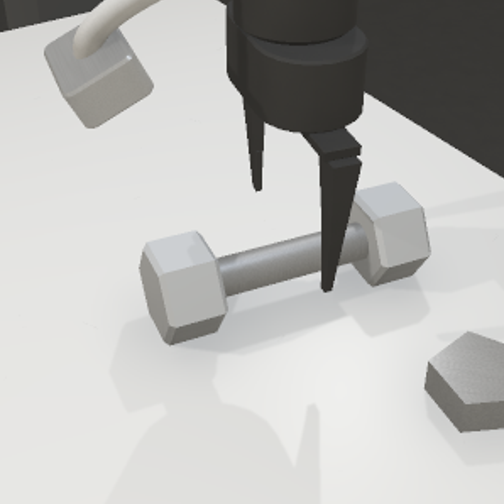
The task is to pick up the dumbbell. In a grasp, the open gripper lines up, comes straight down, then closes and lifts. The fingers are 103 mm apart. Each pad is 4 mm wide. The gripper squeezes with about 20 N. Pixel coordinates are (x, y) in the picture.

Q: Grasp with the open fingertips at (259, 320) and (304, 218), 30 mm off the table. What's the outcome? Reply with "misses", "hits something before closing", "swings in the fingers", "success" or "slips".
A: slips
